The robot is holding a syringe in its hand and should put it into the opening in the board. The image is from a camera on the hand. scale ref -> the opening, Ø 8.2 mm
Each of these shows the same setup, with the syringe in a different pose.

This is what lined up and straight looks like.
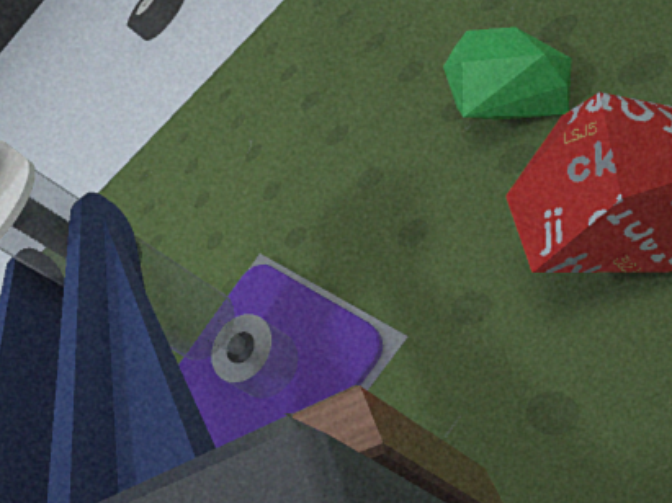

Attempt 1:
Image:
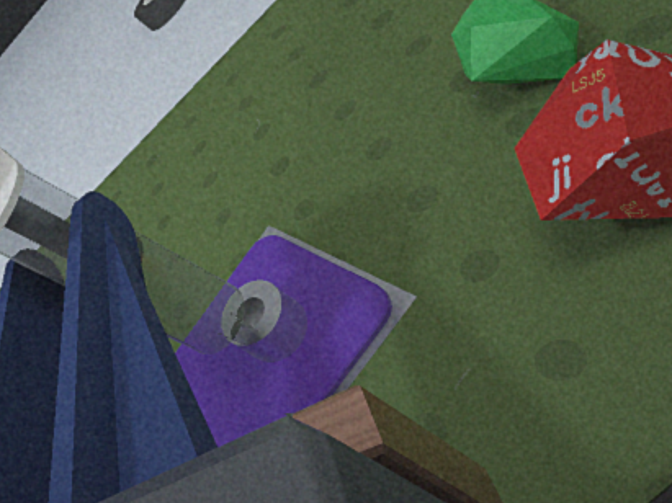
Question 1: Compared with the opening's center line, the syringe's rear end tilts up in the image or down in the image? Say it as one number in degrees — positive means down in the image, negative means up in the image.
4.0
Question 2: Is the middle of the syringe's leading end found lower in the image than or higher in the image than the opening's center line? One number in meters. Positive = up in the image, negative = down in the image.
-0.005
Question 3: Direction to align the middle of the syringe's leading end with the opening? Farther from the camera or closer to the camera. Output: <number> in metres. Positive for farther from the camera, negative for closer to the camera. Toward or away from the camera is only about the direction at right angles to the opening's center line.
0.006
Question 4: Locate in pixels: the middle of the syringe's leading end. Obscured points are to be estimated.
(252,338)
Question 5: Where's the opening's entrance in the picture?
(250,312)
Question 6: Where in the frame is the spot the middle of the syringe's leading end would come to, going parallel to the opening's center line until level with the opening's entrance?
(253,338)

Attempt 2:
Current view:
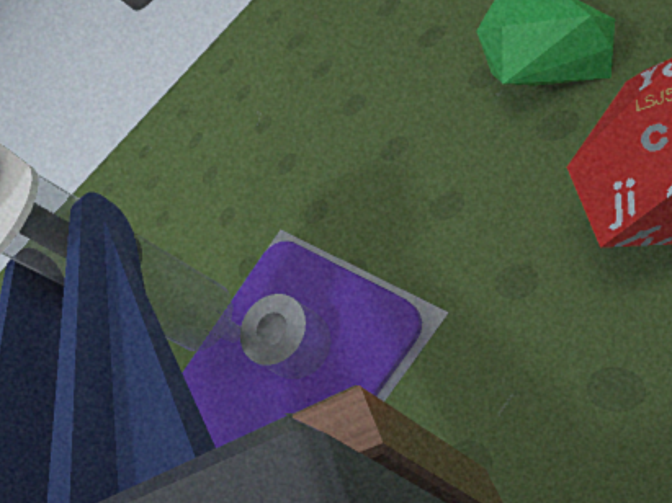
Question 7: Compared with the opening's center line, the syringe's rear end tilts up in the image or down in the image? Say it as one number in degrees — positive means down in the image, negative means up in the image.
0.0
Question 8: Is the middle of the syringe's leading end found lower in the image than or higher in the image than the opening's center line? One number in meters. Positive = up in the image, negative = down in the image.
-0.005
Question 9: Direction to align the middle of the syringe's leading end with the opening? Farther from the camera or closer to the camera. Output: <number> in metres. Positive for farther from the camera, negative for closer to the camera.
-0.008
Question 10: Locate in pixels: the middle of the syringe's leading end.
(234,333)
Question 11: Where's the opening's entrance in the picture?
(271,328)
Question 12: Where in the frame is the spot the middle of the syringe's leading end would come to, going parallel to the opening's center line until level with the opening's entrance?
(237,335)

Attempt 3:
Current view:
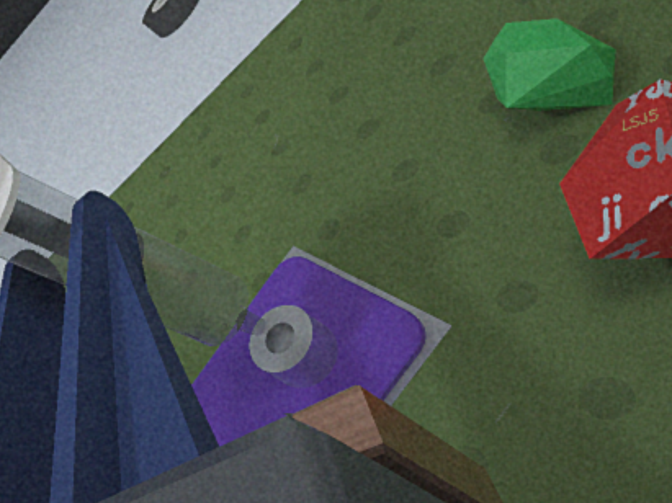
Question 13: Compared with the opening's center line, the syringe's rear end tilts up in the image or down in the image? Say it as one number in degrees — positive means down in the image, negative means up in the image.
7.0
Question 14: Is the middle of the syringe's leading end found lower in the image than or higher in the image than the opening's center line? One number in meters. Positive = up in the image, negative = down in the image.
-0.001
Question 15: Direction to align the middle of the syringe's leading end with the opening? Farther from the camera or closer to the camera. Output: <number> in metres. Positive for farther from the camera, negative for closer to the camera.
0.001
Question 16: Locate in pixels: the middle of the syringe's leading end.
(258,327)
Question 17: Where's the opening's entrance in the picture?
(279,337)
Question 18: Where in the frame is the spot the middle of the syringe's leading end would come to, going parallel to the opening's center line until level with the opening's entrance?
(280,341)

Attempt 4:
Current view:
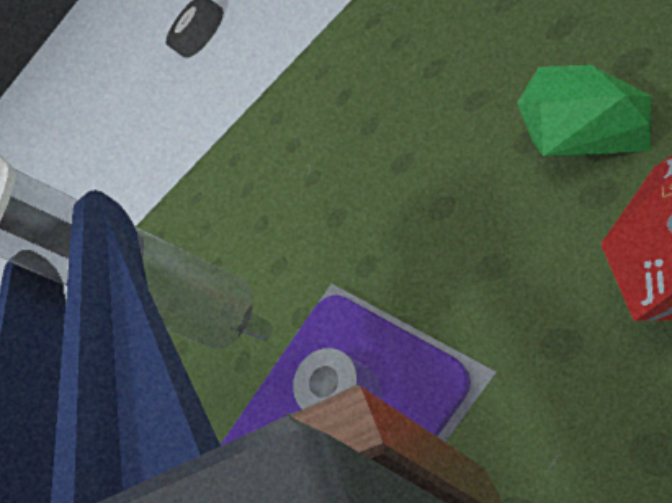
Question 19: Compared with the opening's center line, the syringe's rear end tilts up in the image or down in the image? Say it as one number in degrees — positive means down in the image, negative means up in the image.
4.7
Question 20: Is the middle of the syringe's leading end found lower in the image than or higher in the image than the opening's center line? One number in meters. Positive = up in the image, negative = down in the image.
0.004
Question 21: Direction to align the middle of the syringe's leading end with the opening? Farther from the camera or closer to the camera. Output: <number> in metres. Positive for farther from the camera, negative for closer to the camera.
0.001
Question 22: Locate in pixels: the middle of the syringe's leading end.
(265,330)
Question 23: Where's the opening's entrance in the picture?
(323,381)
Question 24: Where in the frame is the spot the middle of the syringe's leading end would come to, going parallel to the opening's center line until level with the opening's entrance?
(333,370)
